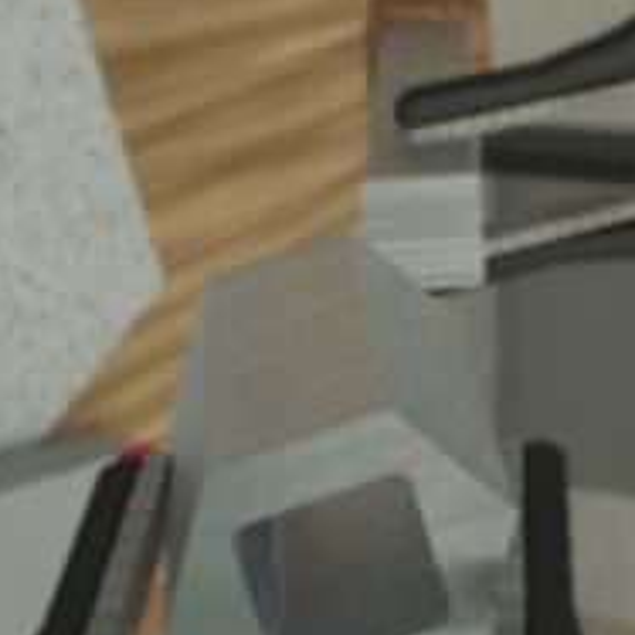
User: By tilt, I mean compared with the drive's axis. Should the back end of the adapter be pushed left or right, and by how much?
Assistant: Left, 9°
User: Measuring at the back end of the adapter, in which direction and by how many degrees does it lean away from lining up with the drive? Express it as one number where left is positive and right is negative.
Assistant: -9°
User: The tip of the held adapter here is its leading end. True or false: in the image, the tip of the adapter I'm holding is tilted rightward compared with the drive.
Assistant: False
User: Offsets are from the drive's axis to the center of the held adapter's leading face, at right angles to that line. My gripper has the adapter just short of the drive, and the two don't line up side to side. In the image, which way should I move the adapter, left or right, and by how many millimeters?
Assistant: Right, 9 mm
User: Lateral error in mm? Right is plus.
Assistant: -9 mm
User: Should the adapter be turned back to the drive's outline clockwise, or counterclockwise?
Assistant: clockwise
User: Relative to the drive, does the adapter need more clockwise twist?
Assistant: Yes.
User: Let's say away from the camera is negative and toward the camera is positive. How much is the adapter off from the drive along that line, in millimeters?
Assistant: -2 mm
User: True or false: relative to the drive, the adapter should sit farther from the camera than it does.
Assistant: False
